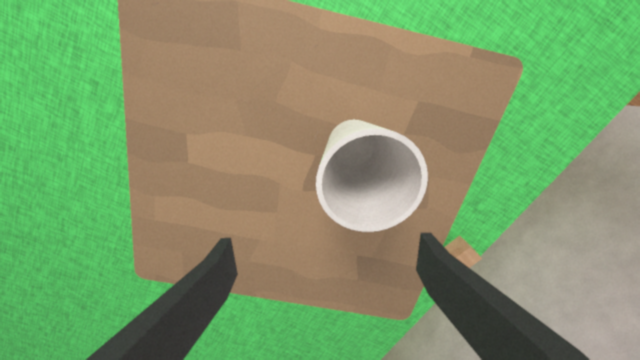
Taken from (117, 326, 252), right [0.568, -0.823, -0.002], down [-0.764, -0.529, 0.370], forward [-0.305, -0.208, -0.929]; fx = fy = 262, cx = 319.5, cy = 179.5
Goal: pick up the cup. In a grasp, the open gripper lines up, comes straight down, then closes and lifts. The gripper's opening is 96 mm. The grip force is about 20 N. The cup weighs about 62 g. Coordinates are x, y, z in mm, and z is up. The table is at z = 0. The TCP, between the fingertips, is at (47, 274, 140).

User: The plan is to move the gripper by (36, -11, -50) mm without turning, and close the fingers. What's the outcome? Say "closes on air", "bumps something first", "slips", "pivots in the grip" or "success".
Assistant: success

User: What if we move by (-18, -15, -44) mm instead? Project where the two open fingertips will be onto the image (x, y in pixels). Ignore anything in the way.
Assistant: (260, 243) and (394, 239)

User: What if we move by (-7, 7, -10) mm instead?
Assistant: (222, 247) and (394, 243)

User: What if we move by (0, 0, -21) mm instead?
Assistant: (245, 233) and (405, 229)

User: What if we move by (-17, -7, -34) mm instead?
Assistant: (248, 245) and (391, 241)
